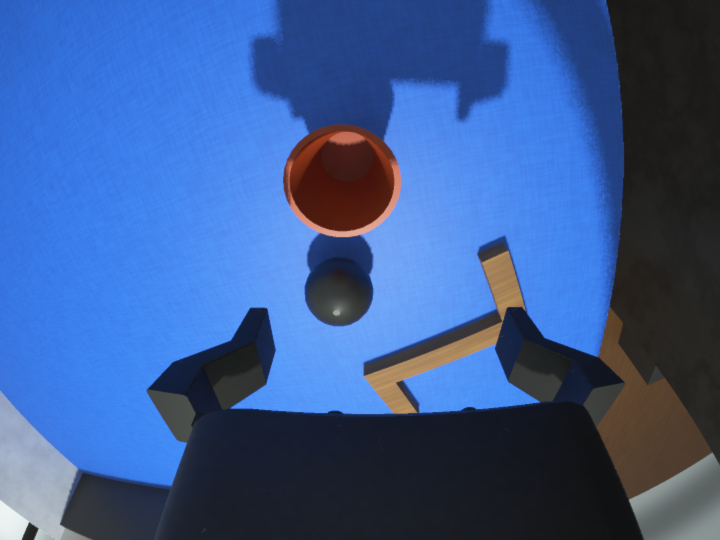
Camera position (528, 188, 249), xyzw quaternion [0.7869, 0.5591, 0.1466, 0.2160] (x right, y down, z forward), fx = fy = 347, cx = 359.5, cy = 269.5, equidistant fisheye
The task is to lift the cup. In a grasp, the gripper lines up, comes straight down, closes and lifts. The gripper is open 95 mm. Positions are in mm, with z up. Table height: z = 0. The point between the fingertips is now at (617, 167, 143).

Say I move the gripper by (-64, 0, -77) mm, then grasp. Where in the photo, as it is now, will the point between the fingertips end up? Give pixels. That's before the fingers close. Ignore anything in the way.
(342, 143)

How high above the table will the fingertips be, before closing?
66 mm

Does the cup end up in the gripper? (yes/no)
yes

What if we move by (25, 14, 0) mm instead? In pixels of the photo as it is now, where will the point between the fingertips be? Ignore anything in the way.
(435, 364)

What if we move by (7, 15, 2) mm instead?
(430, 338)
